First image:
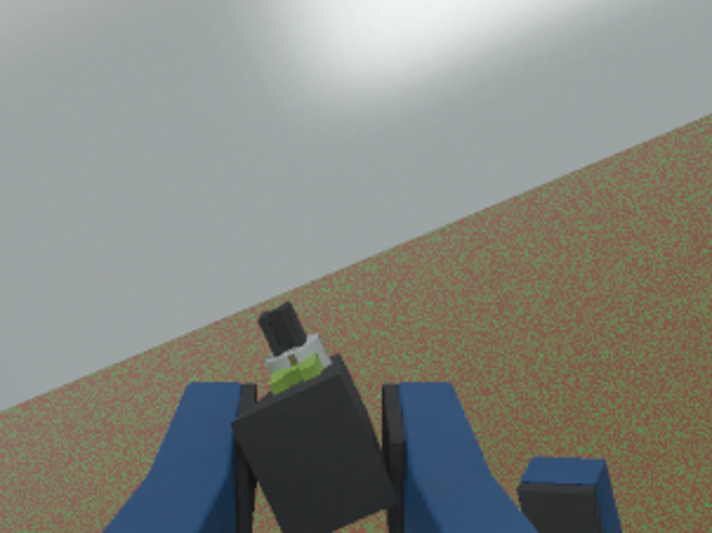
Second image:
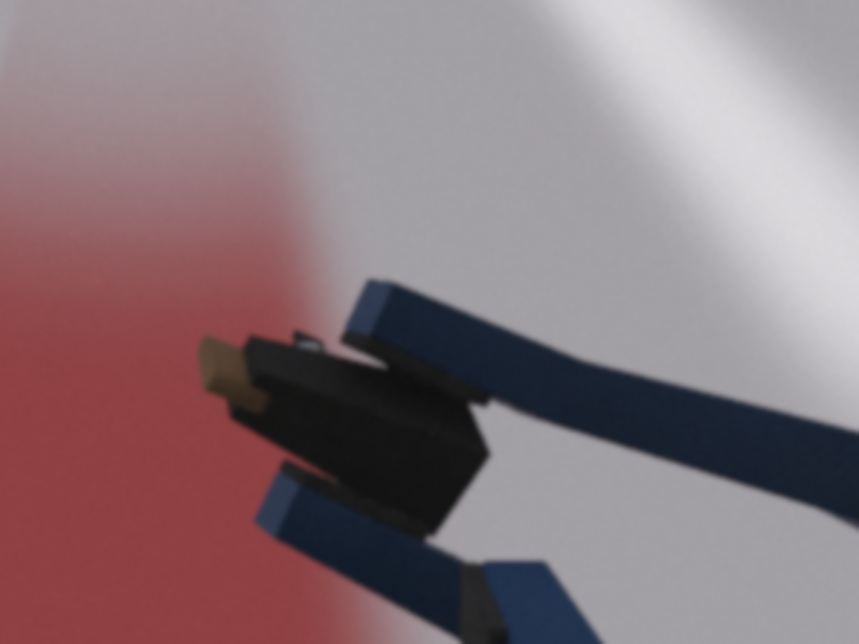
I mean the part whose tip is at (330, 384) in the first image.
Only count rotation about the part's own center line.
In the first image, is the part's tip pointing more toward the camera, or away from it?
Away
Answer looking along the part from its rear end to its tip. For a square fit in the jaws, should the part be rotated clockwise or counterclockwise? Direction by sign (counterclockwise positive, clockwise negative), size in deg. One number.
-25
